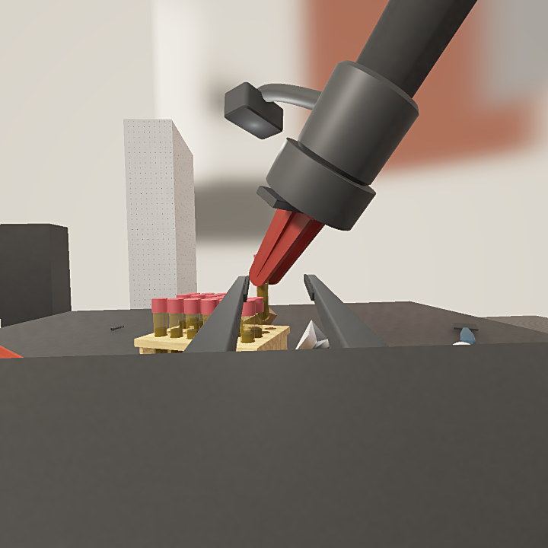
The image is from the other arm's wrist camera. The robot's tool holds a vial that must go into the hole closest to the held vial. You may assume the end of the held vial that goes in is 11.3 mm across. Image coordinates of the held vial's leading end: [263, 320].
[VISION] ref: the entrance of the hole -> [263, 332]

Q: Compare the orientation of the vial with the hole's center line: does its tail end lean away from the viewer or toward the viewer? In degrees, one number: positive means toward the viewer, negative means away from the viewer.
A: 0

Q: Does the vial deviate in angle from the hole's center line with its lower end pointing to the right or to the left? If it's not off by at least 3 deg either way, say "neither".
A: neither

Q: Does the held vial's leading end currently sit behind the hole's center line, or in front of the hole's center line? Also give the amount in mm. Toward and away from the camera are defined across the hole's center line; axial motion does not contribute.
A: Unclear from this view: probably between 6.0 mm in front and 11.0 mm behind. I'd look again from closer, or from another side.
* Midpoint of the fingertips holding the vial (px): [260, 282]
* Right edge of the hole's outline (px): [270, 332]
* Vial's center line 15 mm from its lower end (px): [262, 303]
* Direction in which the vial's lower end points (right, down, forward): [0.03, 1.00, 0.03]
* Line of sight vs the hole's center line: 78 deg
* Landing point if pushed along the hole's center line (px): [263, 332]
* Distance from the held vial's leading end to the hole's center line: 0.2 mm
